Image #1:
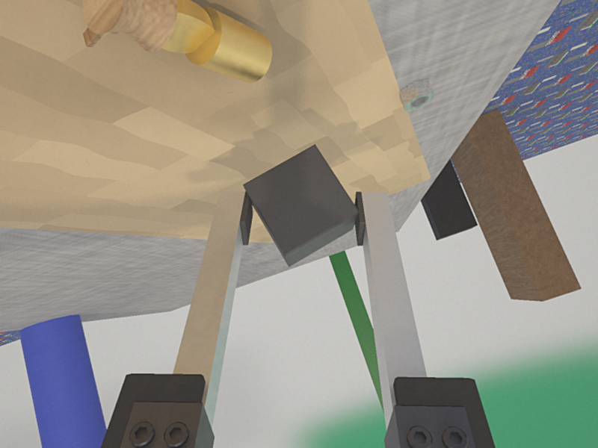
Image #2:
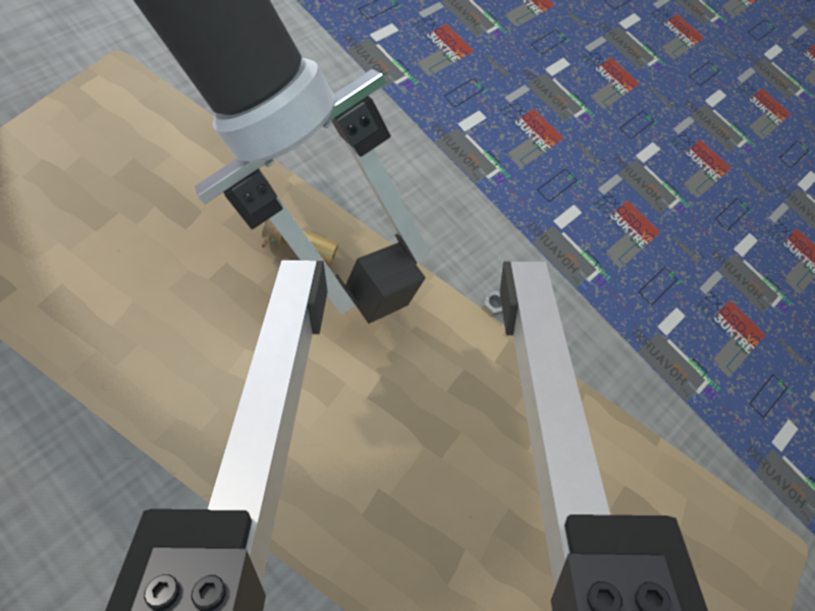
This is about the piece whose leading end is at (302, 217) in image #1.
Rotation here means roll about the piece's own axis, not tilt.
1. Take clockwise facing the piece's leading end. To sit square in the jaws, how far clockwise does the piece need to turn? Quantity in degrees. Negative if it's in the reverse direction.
-31
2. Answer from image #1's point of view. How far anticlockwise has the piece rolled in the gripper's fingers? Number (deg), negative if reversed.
+31
